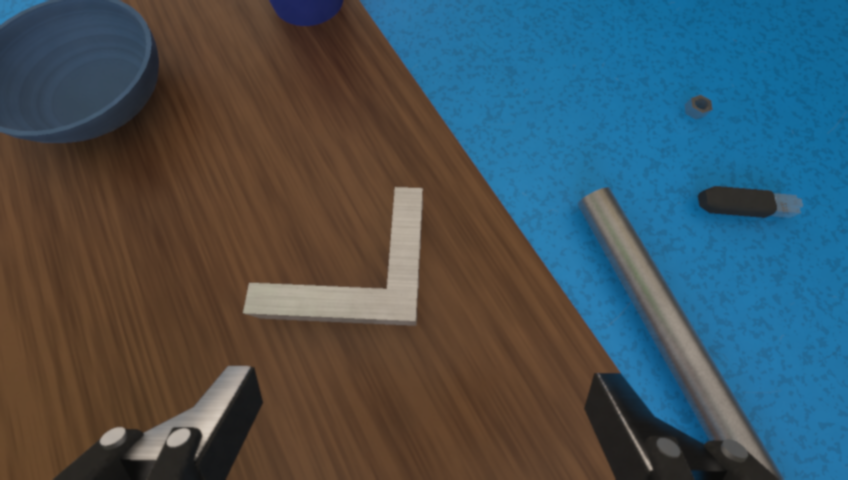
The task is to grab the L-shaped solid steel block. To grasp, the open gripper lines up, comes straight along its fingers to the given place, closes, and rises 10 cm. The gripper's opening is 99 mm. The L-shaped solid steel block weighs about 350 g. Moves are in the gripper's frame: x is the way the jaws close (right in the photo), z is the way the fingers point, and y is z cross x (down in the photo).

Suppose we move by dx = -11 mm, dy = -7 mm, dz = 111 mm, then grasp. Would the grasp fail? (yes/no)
no

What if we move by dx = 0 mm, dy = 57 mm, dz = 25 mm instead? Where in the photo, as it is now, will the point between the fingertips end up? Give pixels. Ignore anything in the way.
(422, 438)

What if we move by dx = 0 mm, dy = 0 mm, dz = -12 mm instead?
(423, 422)

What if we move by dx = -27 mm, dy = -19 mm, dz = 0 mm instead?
(326, 337)
